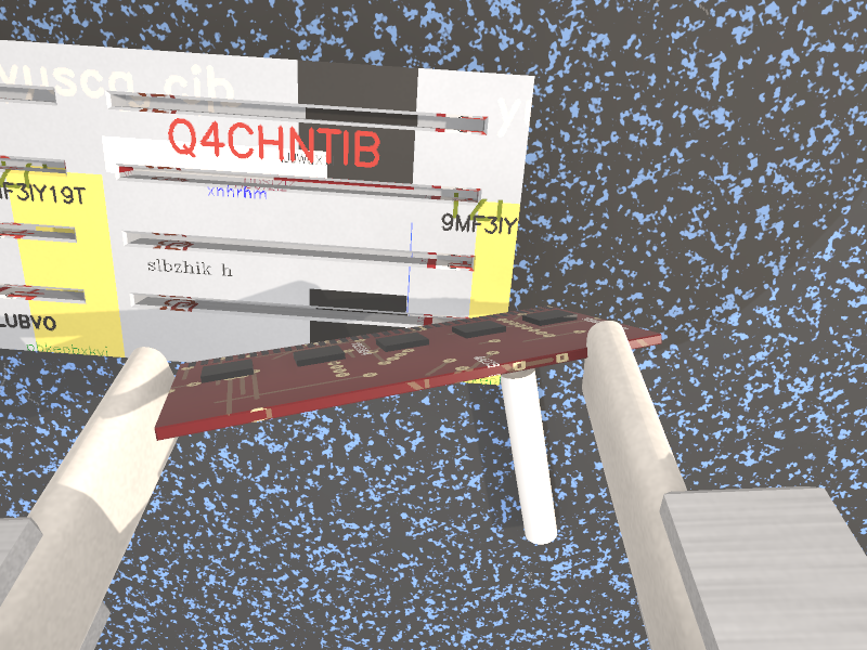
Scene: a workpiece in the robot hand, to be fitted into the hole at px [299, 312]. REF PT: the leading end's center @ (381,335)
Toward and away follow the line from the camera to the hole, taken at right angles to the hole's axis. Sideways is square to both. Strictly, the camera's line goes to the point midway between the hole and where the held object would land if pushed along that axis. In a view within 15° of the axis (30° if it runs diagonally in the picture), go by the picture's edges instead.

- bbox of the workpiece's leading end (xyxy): [189, 306, 541, 371]
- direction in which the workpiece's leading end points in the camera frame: [-0.32, -0.15, 0.94]
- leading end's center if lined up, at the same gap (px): (281,335)
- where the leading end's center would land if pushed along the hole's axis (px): (389,312)
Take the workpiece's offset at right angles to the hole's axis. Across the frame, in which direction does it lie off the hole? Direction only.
right
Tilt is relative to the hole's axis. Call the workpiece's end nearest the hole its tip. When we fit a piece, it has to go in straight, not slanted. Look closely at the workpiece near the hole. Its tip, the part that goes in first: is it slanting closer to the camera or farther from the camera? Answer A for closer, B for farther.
B
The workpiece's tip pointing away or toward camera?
away
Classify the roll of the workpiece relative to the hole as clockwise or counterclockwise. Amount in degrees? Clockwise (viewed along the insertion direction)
7.9° counterclockwise
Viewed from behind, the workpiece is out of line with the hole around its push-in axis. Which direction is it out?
Counterclockwise
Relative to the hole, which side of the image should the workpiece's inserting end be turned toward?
Right
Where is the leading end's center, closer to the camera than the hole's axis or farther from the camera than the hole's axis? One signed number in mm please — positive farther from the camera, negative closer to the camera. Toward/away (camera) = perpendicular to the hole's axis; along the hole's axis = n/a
-9.9
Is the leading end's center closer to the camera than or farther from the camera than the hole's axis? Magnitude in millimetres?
9.9 mm closer
